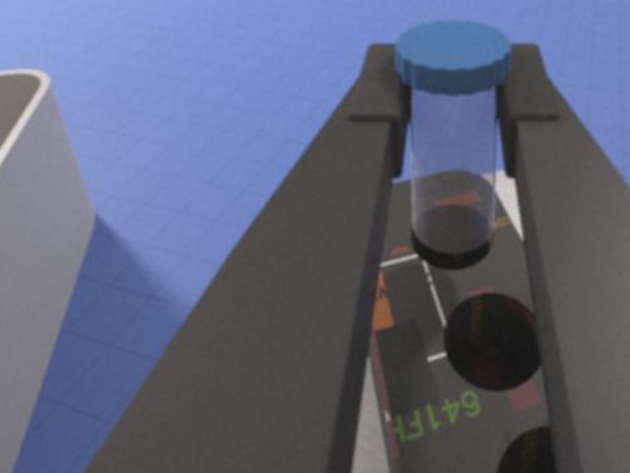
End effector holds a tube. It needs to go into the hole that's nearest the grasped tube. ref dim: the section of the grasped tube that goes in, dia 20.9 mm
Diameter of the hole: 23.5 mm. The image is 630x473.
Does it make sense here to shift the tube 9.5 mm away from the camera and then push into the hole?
Not yet. Tilt the tube's back end 2° towards the camera, pivoting on its bottom. Then make that move, and slide it straight in.
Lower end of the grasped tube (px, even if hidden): [453, 224]
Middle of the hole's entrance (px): [452, 234]
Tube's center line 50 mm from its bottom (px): [453, 48]
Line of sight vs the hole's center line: 43°
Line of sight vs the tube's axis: 47°
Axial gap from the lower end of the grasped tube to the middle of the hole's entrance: 13.8 mm
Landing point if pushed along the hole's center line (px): [453, 263]
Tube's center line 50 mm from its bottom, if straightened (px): [453, 53]
